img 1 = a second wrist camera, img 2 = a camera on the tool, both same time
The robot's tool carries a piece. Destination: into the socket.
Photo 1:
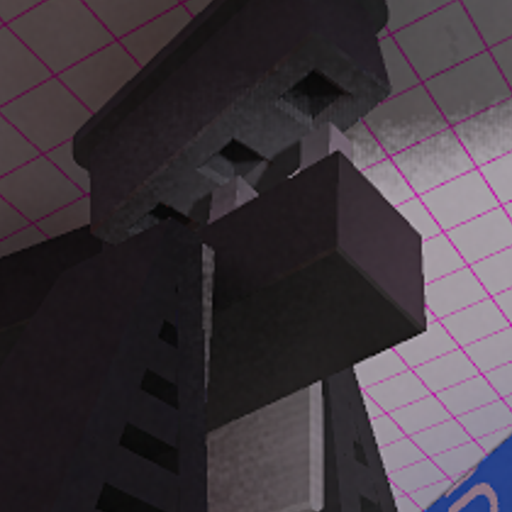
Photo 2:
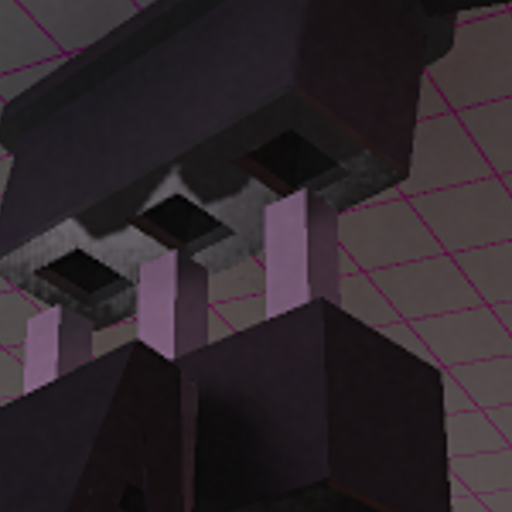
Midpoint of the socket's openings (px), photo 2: (180, 226)
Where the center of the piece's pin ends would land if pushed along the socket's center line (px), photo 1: (233, 168)
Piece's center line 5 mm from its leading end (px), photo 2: (173, 326)
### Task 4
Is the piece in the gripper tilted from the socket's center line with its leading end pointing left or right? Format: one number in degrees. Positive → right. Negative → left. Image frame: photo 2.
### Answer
-10
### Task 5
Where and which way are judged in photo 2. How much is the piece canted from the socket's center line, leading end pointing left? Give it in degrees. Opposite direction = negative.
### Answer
10
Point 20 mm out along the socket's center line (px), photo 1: (253, 307)
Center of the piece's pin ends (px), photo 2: (174, 267)
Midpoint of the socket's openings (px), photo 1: (235, 166)
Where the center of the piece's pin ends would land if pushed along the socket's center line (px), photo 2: (183, 225)
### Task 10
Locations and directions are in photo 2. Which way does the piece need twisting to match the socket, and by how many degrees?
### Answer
Counterclockwise, 7°
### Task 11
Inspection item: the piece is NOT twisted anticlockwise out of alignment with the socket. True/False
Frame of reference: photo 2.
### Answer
True
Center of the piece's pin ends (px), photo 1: (236, 193)
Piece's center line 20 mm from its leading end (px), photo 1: (221, 333)
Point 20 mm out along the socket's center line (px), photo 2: (131, 459)
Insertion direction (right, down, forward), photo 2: [0.14, -0.86, 0.49]
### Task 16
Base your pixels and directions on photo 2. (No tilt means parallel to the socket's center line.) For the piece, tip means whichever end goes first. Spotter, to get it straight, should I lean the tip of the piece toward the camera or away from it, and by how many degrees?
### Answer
Away from the camera, 2°
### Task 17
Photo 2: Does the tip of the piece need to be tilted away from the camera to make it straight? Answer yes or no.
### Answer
yes
